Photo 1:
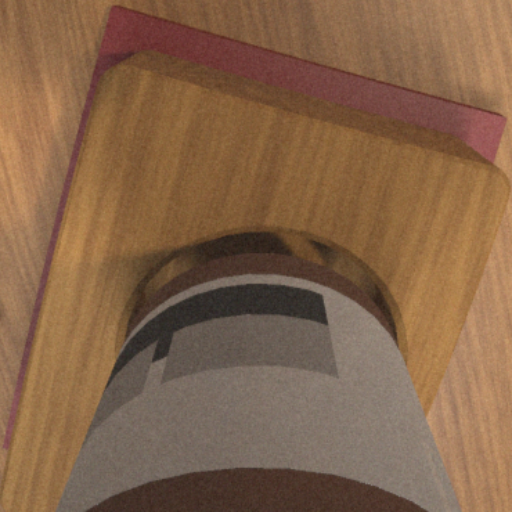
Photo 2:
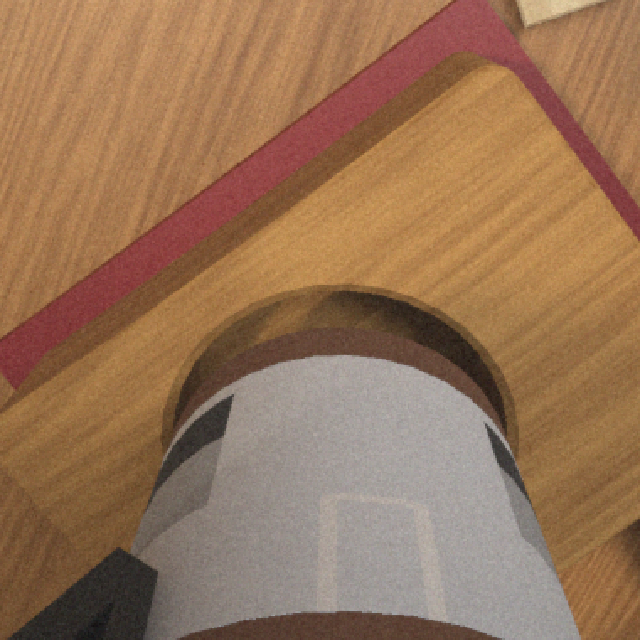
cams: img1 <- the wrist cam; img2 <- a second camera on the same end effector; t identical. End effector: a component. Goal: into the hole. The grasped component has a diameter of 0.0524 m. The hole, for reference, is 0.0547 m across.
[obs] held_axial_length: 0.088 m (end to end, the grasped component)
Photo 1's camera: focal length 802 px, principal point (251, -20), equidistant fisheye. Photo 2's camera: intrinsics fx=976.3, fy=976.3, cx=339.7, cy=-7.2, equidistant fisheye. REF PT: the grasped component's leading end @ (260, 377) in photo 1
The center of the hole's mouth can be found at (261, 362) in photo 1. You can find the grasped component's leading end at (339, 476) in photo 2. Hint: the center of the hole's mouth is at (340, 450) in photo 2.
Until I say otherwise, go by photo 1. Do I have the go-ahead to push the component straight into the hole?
Yes. It's lined up and straight, so push it straight in.
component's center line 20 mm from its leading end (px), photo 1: (259, 431)
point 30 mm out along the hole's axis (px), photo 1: (262, 442)
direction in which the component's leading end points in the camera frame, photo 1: [0.01, 0.01, 1.00]
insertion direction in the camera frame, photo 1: [0.00, 0.01, 1.00]
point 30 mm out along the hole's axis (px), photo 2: (339, 548)
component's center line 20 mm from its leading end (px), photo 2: (339, 545)
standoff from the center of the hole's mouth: 7.8 mm
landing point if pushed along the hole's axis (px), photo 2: (339, 454)
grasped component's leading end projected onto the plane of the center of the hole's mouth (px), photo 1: (259, 359)
